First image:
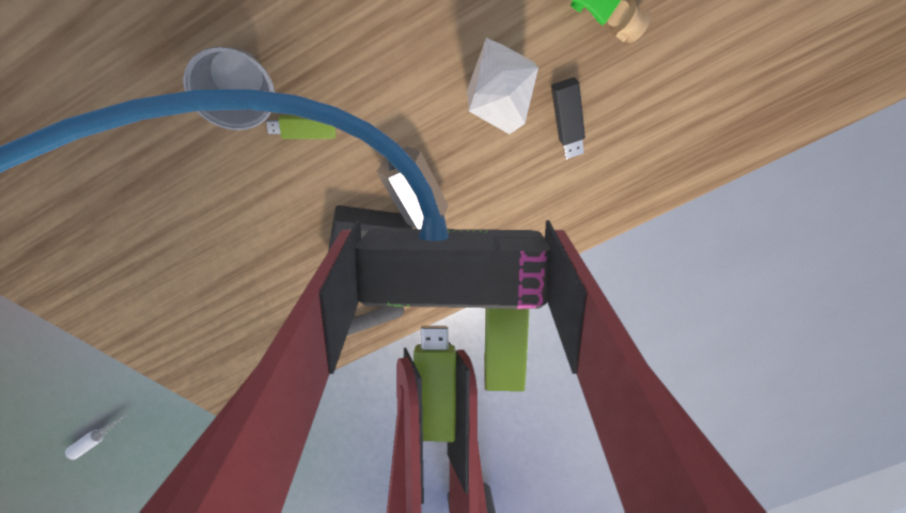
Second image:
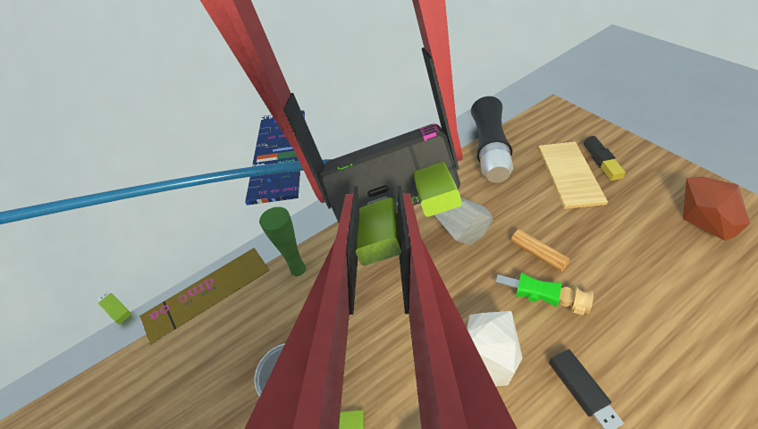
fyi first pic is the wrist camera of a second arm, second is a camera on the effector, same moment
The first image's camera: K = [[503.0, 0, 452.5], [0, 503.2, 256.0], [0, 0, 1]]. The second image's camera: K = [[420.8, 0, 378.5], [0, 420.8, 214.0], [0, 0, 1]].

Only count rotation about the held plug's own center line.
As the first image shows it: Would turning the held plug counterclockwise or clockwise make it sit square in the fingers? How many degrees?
20° counterclockwise

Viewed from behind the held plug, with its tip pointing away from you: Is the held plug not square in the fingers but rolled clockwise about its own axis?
no
